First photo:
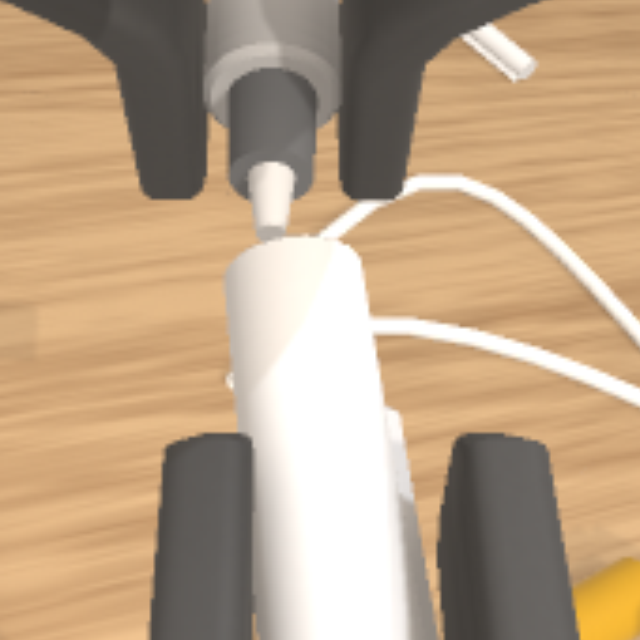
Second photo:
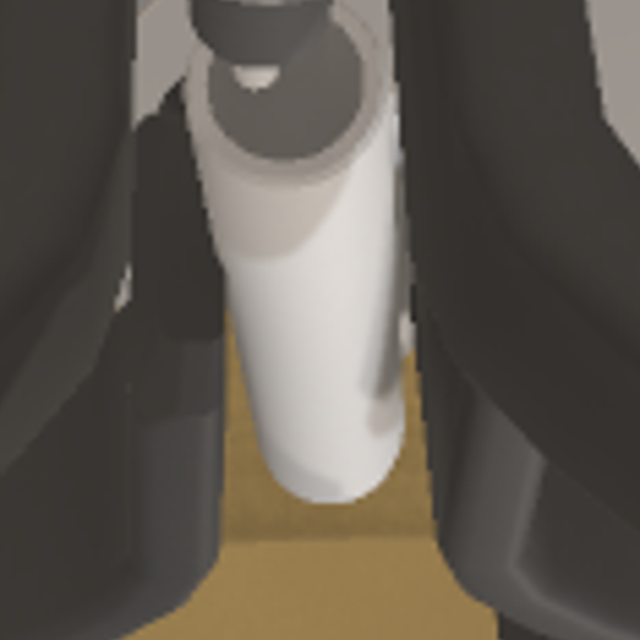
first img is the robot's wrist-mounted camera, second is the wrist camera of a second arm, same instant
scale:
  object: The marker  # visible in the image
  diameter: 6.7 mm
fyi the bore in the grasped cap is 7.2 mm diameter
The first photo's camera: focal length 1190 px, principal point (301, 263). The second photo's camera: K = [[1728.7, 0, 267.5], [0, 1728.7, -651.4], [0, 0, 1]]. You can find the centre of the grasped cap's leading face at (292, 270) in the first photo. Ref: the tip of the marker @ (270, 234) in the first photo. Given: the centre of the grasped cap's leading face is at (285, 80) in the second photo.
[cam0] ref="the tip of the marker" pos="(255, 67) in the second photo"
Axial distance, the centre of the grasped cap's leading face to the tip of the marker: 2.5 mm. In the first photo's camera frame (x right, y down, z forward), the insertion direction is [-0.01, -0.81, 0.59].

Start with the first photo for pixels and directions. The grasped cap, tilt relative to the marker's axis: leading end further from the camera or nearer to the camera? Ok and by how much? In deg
nearer, 4 deg
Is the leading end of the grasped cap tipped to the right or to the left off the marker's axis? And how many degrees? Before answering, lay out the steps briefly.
Leading end at (292, 270)
20 mm back along its center line: (330, 562)
If it were straight, that would be at (292, 555)
The difference has a component of 38.4 px to the right
At about 17.37 px/mm, that's 38.4 / 17.37 = 2.2 mm
Its tail end leans asin(2.2 / 20) = 6° that way, so its leading end points to the left
=> left, 6 deg
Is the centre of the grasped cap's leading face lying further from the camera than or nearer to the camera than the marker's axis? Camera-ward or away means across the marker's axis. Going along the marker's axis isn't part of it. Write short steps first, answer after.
The first photo: leading end at (292, 270), marker at (270, 234)
The second photo: leading end at (285, 80), marker at (255, 67)
Let g be the gap along the axis, d the offset away from the first photo's camera, and s the offset to the right in the first photo
s ≈ 1.5 mm
In the first photo it looks 2.4 mm out along the axis: 0.79 g + 0.61 d - 0.01 s = 2.4
In the second photo it looks 0.5 mm out along the axis: 0.51 g - 0.86 d - 0.08 s = 0.5
Solving: g = 2.5 mm, d = 0.7 mm
=> further
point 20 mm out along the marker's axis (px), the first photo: (267, 509)
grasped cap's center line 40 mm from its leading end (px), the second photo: (325, 392)
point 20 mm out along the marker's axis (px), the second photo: (241, 283)
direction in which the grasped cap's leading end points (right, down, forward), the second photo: [-0.07, -0.75, -0.66]
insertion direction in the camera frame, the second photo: [0.04, -0.80, -0.60]
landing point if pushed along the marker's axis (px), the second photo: (288, 50)
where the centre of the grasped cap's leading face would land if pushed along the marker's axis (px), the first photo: (292, 241)
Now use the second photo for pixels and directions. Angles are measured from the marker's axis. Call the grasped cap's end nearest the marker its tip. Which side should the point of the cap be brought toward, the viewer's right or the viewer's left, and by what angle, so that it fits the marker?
The viewer's right, 6°
